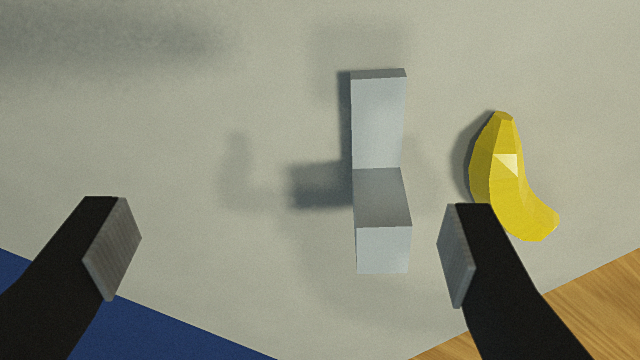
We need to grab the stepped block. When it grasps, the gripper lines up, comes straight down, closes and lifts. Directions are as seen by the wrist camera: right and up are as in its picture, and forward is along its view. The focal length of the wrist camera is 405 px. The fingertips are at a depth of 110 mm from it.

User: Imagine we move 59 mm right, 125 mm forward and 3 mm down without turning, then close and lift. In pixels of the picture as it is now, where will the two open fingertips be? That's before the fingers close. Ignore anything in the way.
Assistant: (334, 202) and (478, 205)

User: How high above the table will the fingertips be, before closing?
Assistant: 32 mm

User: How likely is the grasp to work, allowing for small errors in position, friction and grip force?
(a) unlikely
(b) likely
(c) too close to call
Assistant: b

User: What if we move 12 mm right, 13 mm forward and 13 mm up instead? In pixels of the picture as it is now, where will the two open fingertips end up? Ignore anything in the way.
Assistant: (194, 170) and (468, 175)

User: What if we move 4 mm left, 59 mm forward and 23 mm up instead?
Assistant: (189, 148) and (389, 152)

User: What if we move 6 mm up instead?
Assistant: (134, 197) and (441, 202)
